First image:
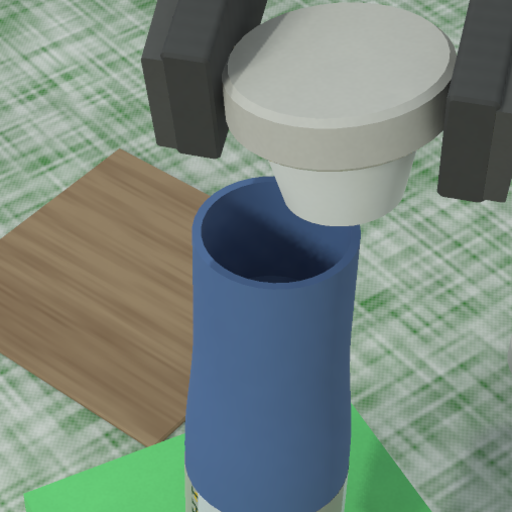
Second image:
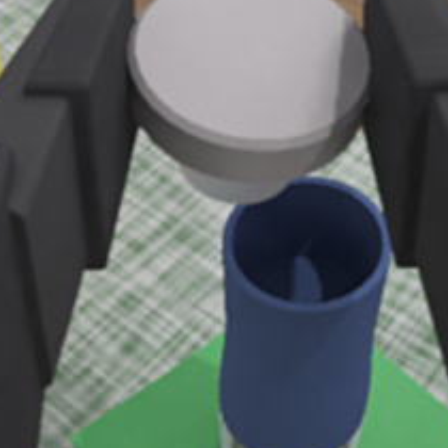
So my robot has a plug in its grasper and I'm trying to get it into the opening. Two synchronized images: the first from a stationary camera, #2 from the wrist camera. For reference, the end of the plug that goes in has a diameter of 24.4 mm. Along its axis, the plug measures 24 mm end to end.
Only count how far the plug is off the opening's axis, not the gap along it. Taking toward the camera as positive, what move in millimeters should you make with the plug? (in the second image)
4.7 mm
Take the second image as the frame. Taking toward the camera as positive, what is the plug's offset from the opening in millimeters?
-4.7 mm
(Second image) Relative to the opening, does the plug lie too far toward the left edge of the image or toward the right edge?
It lies too far toward the left edge.
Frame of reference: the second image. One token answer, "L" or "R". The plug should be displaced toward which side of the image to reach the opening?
R
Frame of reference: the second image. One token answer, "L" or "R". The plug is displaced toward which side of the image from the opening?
L
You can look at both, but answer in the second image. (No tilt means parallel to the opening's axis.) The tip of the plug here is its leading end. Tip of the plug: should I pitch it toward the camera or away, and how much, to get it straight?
Toward, 3°
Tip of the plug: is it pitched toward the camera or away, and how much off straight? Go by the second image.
Away, 3°
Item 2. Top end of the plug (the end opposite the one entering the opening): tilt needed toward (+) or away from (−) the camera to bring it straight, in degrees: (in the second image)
-3°
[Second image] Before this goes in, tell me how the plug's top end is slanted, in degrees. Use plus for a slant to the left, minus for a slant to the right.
-7°
